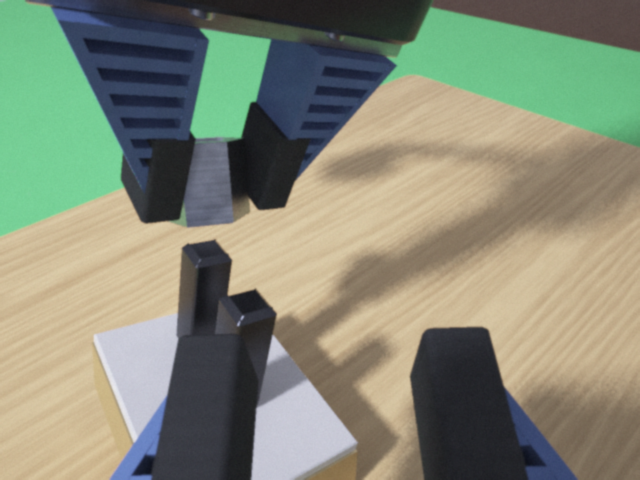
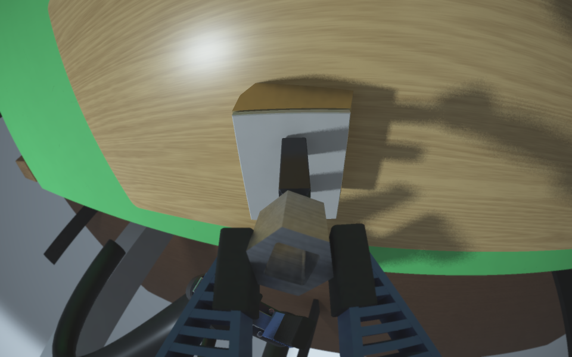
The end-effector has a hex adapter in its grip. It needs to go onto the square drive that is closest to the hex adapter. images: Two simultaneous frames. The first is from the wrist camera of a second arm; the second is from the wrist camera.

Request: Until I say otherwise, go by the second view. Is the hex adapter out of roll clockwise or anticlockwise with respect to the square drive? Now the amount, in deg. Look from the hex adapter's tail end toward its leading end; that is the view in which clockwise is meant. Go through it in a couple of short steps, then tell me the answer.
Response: Across its leading end, its midline runs from [262, 211] to [326, 232]
Matched to the square drive, that would run from [260, 222] to [328, 223]
So it's rolled about 20° clockwise
Final answer: Clockwise, 20°
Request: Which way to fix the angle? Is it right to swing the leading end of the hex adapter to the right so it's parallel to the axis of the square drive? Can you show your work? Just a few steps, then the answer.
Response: Leading end at [294, 222]
20 mm back along its center line: [291, 257]
If it were straight, that would be at [294, 271]
The difference has a component of 2.9 px to the left
At about 3.29 px/mm, that's 2.9 / 3.29 = 0.9 mm
Its tail end leans asin(0.9 / 20) = 3° that way, so its leading end points to the right
Final answer: No
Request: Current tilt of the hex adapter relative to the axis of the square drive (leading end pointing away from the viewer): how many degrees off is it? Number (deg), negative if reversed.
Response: 19
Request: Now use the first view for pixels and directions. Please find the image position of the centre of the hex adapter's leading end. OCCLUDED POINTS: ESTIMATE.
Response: [208, 216]
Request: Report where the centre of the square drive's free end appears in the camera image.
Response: [207, 248]
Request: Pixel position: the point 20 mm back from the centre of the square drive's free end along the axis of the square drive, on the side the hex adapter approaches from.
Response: [212, 193]
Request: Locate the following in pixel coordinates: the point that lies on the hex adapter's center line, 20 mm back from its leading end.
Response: [201, 152]
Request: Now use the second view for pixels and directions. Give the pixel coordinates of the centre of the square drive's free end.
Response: [294, 203]
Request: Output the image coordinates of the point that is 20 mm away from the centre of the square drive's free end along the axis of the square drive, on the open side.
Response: [295, 244]
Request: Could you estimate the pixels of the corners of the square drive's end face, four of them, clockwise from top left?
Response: [281, 194], [308, 193], [307, 212], [282, 212]
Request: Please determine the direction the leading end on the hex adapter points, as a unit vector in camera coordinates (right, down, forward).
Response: [0.07, -0.36, 0.93]
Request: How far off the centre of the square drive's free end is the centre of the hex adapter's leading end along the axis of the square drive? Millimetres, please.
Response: 11.1 mm
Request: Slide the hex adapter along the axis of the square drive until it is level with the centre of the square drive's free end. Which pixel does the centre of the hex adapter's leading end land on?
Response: [294, 201]
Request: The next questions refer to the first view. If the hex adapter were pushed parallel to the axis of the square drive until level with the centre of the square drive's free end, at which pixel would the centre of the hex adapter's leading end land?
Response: [205, 246]
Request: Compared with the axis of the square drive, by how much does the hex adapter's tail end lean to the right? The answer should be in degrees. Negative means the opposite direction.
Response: -11
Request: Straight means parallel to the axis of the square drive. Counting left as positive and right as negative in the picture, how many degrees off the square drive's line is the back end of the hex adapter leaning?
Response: 11°
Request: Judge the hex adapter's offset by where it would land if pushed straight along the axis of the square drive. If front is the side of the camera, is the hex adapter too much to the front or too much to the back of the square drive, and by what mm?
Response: Too much to the back, 1.2 mm.
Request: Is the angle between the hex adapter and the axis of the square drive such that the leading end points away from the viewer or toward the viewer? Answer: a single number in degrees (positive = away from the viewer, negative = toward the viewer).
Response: -16
